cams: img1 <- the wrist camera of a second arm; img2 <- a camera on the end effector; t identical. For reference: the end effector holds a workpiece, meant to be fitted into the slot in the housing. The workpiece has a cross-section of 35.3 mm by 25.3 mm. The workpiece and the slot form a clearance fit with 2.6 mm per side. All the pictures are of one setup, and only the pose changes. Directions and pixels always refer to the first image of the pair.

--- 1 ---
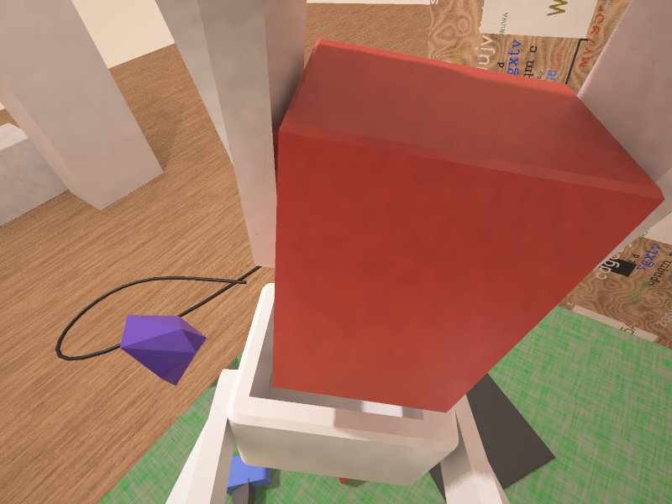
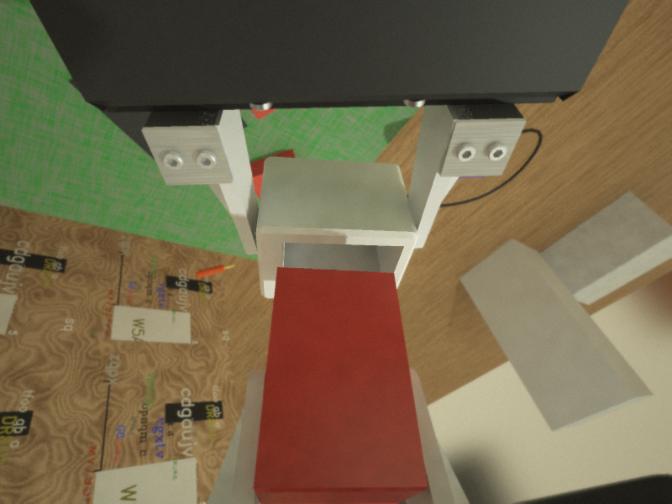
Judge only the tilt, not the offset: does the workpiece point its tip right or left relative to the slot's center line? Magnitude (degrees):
2° left
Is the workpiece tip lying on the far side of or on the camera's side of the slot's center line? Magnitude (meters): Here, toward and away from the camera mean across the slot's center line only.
0.0044 m to the camera's side
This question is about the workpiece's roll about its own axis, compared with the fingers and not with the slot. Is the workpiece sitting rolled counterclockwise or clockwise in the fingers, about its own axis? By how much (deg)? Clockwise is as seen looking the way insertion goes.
0°
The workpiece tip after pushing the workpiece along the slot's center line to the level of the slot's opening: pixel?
[354, 368]
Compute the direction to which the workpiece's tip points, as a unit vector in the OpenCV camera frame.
[-0.14, 0.68, 0.72]

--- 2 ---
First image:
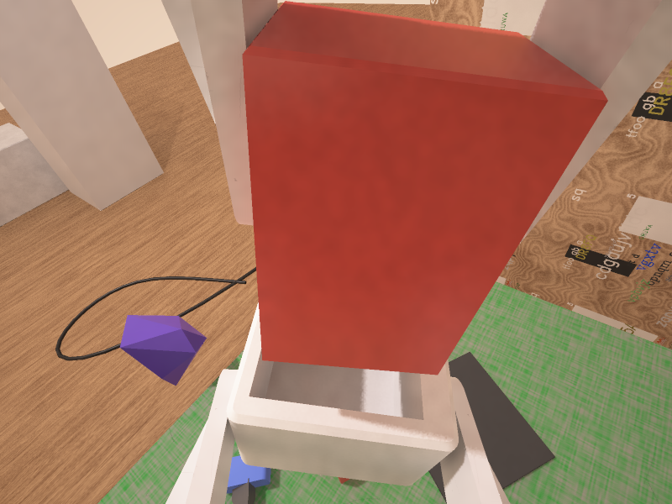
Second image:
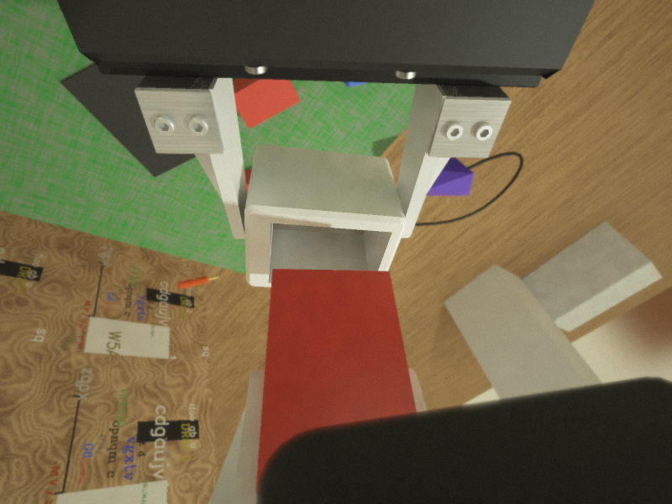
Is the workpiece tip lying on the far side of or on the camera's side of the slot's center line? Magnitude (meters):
0.0007 m to the camera's side
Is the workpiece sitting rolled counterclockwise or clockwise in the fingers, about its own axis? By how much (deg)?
0°
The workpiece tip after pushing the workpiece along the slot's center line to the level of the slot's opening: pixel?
[342, 351]
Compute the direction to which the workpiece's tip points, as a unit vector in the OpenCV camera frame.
[-0.11, 0.72, 0.68]
